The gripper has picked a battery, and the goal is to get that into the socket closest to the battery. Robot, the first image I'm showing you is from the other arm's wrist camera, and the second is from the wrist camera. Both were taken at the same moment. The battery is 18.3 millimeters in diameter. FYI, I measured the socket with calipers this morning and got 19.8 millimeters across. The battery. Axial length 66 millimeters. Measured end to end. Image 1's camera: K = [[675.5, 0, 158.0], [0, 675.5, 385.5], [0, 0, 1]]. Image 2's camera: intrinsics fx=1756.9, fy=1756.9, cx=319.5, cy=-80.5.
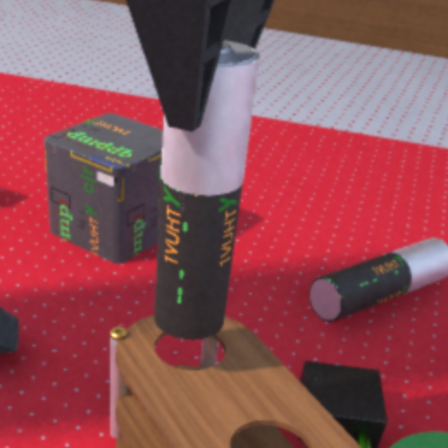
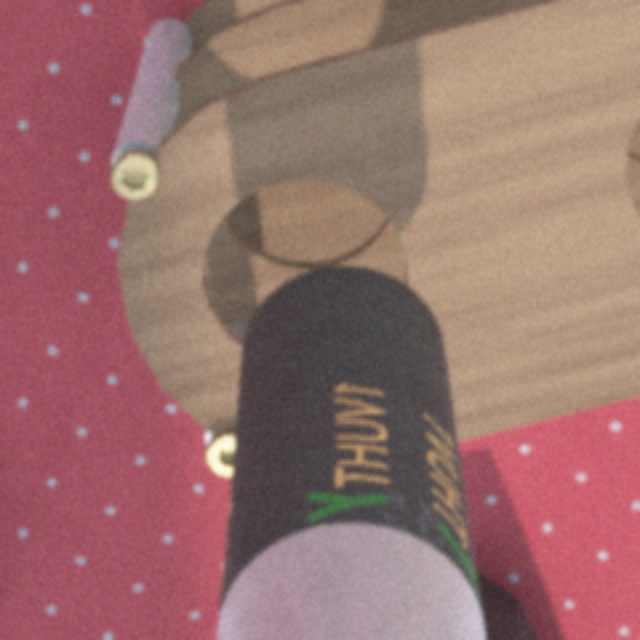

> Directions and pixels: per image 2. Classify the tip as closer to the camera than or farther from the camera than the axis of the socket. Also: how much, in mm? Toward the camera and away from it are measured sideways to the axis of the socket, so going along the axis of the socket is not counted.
farther, 1.9 mm
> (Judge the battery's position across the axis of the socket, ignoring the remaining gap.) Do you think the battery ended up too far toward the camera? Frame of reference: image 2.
No
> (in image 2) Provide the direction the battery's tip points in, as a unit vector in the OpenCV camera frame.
[0.00, -0.26, 0.97]
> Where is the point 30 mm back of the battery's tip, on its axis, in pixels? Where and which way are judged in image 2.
(348, 560)
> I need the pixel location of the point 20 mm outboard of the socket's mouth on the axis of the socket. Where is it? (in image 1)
(195, 286)
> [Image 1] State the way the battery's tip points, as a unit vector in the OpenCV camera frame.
[-0.05, 0.75, 0.66]
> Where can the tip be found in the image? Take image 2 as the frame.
(343, 356)
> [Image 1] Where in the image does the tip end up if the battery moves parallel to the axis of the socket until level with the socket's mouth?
(185, 355)
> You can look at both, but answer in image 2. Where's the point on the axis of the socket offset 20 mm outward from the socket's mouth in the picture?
(303, 381)
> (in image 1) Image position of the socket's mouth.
(189, 347)
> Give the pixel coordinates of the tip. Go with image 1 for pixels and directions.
(188, 319)
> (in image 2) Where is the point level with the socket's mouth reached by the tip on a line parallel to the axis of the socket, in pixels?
(341, 293)
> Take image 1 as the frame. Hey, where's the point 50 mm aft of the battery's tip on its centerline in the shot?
(206, 127)
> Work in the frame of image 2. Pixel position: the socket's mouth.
(305, 275)
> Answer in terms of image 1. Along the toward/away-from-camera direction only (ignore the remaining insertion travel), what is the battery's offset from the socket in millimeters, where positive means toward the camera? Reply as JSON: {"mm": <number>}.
{"mm": 3.9}
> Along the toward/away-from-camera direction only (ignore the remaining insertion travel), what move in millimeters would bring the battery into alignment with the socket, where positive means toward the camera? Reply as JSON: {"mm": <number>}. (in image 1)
{"mm": -3.9}
